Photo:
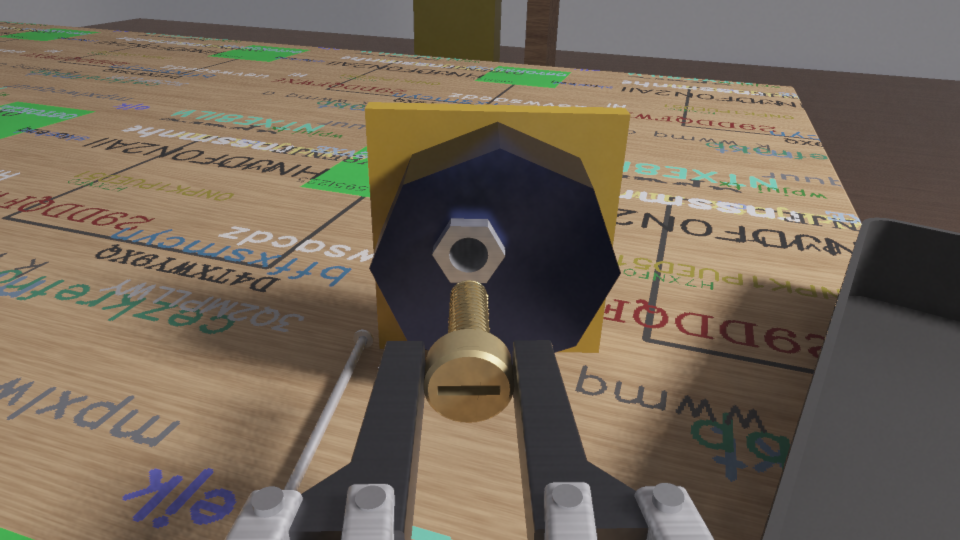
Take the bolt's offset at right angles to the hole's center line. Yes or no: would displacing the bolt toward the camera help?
Yes
